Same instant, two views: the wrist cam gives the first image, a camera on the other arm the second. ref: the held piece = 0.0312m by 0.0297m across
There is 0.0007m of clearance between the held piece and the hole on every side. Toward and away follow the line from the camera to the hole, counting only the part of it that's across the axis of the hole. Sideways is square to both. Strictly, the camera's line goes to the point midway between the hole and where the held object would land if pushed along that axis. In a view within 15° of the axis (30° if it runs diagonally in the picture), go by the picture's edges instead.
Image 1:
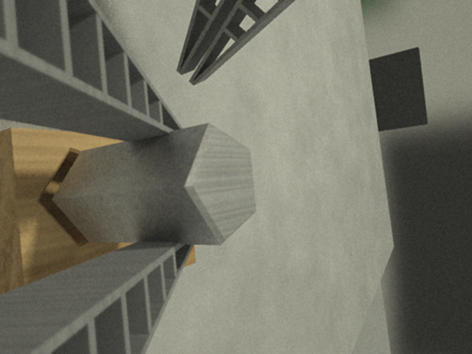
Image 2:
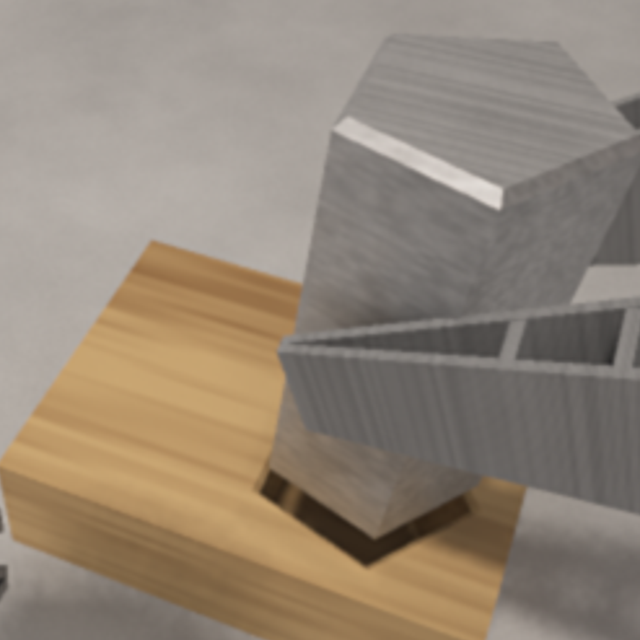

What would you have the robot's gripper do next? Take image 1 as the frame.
It's lined up and straight, so push it straight in.
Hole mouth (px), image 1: [89, 195]
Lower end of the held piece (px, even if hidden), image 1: [96, 195]
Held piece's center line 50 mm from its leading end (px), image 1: [205, 184]
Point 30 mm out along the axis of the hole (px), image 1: [145, 190]
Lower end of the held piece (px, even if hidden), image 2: [370, 455]
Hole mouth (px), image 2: [364, 471]
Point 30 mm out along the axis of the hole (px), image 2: [410, 332]
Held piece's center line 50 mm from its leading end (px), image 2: [463, 171]
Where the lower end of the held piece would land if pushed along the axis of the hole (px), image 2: [364, 471]
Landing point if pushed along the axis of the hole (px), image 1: [89, 195]
